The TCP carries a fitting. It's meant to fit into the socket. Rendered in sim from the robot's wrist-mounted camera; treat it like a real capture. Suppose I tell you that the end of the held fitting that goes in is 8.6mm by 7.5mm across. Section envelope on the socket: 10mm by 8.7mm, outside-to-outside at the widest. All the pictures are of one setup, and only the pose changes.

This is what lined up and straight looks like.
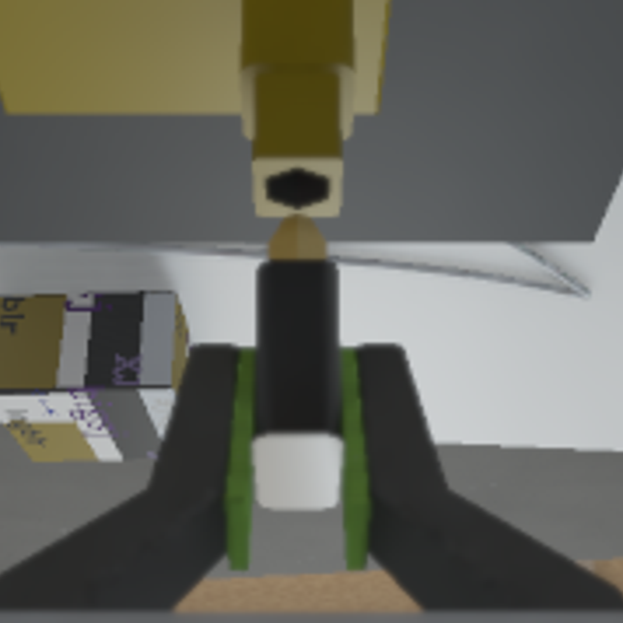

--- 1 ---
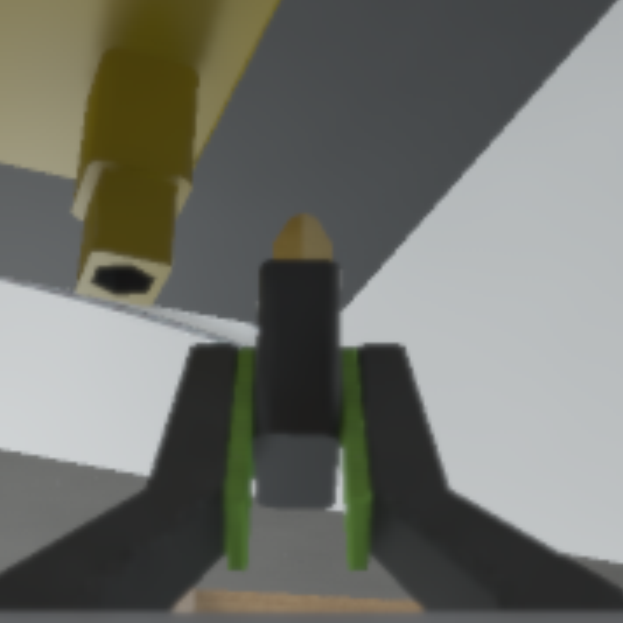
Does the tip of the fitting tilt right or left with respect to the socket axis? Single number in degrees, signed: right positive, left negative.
+1
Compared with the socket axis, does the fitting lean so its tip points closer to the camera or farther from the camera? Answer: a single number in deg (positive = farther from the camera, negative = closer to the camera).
0
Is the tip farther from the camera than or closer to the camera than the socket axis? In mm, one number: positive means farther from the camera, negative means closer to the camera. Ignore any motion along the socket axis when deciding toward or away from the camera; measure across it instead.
-20.4
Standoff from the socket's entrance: 1.3 mm

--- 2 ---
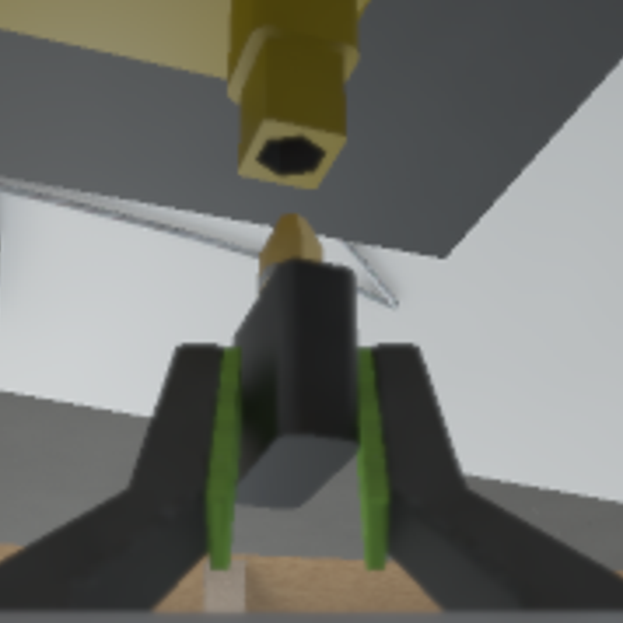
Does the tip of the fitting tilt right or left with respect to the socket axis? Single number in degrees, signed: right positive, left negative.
0
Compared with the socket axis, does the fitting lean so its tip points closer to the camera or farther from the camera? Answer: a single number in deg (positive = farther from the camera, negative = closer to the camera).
0
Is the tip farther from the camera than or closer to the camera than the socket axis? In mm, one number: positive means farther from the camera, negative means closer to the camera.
0.0
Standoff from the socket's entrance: 10.4 mm

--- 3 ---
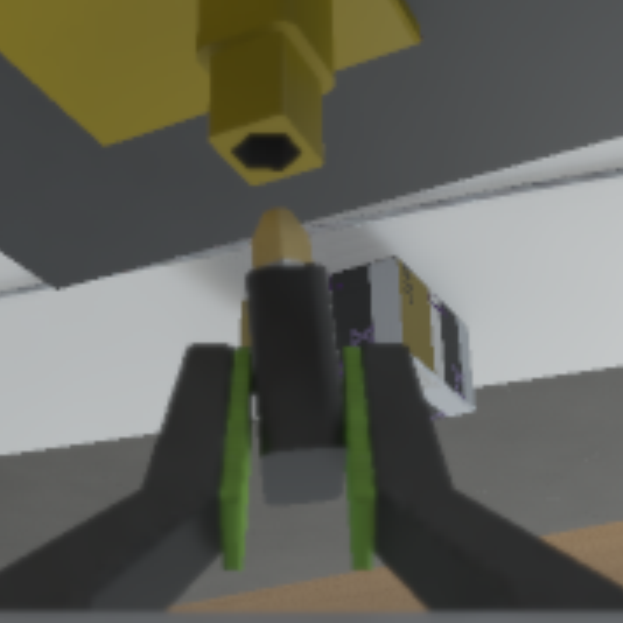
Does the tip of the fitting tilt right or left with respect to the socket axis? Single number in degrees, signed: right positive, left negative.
-5
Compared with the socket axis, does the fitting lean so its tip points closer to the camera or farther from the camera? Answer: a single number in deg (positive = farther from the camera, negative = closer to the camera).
-3
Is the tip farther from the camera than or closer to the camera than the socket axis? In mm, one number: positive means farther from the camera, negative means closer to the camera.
-2.9
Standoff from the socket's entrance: 11.9 mm

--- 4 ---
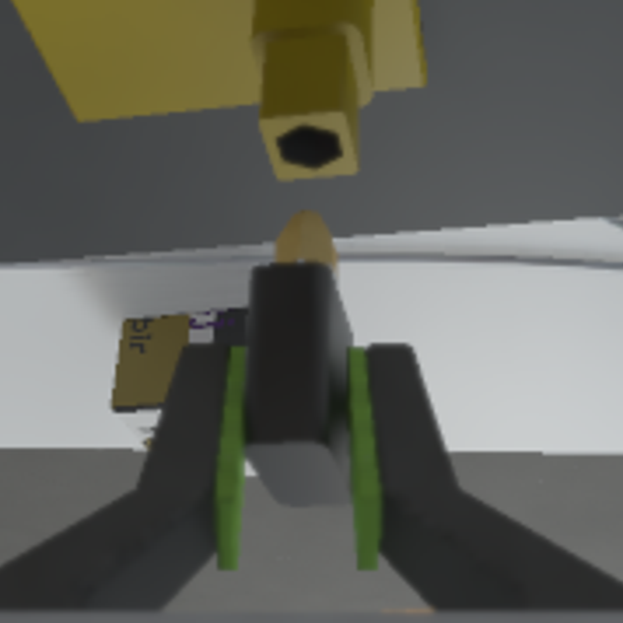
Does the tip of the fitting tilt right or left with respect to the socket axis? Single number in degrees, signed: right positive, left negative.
-1
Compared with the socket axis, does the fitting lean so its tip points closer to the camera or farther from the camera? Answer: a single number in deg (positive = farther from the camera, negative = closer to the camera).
-5
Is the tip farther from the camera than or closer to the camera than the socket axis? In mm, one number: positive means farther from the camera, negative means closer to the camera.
-0.6
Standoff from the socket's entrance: 12.2 mm

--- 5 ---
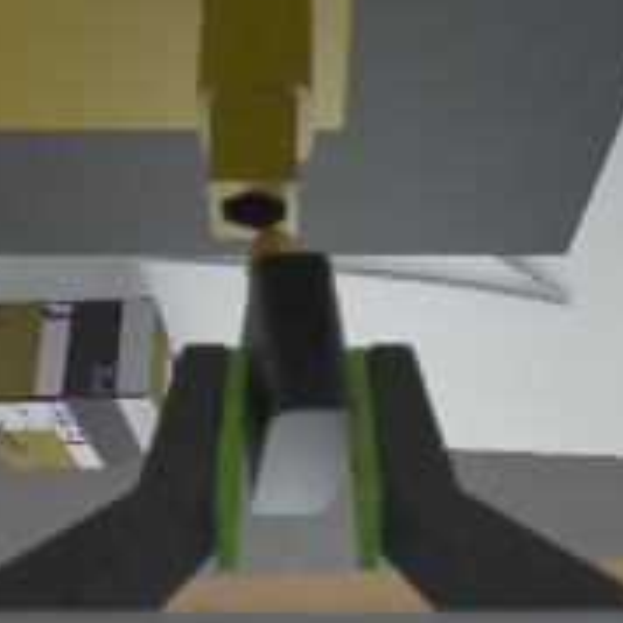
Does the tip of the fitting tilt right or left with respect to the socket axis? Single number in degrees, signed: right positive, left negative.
-6
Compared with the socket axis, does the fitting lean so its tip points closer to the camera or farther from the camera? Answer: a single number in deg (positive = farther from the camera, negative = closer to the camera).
+8
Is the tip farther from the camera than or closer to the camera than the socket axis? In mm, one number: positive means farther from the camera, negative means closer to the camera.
+2.3
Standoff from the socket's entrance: 2.1 mm
